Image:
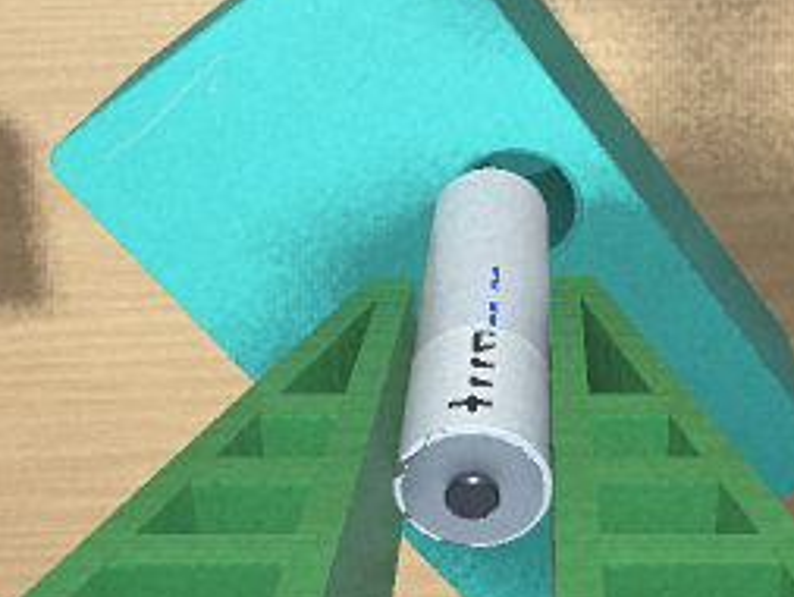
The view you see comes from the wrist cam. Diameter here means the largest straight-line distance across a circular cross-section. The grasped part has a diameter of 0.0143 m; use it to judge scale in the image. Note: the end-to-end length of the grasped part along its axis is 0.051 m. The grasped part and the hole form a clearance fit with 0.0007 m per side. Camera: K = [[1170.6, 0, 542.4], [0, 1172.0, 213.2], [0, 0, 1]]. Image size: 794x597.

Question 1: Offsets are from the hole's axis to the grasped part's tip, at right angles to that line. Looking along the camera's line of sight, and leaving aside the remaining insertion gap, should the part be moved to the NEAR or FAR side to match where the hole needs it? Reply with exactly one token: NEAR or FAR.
FAR
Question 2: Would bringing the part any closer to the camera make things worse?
Yes
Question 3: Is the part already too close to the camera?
Yes
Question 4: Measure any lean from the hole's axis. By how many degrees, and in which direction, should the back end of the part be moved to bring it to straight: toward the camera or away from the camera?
5°, toward the camera
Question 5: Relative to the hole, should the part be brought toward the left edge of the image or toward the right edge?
It should be brought toward the right edge.
